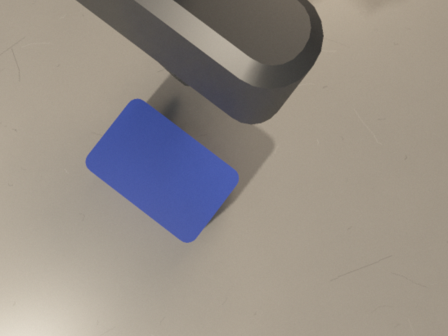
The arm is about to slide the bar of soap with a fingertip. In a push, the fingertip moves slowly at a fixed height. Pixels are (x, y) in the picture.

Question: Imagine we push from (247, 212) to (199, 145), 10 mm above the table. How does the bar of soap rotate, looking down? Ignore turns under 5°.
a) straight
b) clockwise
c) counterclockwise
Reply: c
